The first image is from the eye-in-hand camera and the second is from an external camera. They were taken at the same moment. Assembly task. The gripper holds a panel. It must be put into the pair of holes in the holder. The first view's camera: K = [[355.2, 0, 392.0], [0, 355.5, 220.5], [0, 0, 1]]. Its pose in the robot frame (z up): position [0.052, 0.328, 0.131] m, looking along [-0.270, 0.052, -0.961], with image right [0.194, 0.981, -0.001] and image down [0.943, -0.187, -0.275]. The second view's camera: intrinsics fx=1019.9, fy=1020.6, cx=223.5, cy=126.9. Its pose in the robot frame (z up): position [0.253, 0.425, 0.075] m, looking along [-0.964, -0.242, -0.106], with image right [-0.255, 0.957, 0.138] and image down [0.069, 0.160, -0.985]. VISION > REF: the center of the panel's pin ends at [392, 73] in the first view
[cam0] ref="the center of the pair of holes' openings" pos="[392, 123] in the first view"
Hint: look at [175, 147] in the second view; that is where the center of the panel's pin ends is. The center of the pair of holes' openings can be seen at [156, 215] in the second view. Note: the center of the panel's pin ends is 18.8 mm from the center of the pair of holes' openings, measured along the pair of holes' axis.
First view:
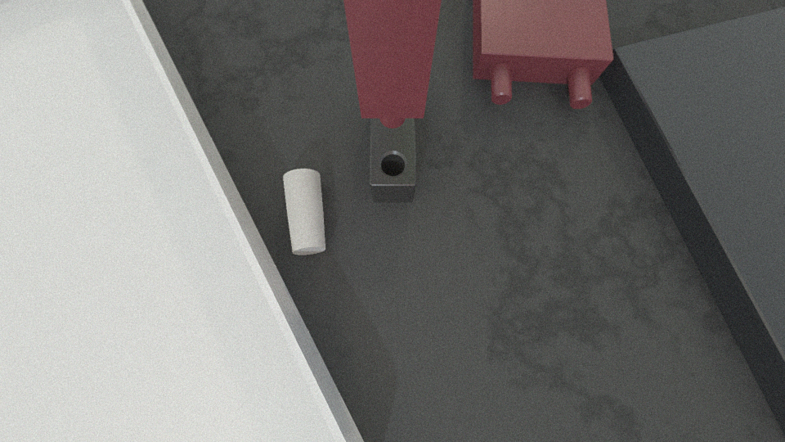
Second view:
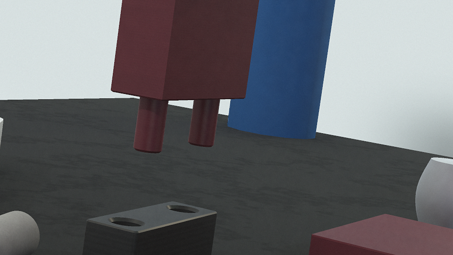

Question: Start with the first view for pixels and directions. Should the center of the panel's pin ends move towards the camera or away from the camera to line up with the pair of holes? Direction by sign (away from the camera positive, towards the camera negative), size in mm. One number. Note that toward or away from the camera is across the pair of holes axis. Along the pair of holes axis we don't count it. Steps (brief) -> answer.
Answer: The first view: tip at [392, 73], pair of holes at [392, 123]
The second view: tip at [175, 147], pair of holes at [156, 215]
Let g be the gap along the axis, d the offset away from the first view's camera, and s the offset to the right in the first view
s ≈ -0.1 mm
In the first view it looks 15.1 mm out along the axis: 0.52 g + 0.85 d = 15.1
In the second view it looks 19.5 mm out along the axis: 0.98 g + 0.18 d - 0.09 s = 19.5
Solving: g = 18.7 mm, d = 6.3 mm
So: -6.3
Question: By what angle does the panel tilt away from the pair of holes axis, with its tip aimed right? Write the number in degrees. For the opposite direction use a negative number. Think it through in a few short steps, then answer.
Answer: Tip at [392, 73]
20 mm back along its center line: [392, 21]
If it were straight, that would be at [392, 21]
The difference has a component of 0.1 px right
At about 3.85 px/mm, that's 0.1 / 3.85 = 0.0 mm
Its tail end leans asin(0.0 / 20) = 0° that way
So: 0
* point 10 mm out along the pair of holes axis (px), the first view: [392, 107]
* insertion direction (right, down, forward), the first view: [0.00, 0.28, 0.96]
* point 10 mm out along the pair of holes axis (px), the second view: [160, 180]
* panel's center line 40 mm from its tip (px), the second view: [194, 7]
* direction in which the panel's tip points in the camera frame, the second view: [-0.14, 0.98, 0.11]
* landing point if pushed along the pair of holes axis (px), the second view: [166, 212]
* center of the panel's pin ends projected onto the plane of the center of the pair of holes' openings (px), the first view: [392, 108]
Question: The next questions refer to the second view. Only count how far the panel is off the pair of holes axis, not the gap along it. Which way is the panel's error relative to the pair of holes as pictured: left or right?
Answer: Right
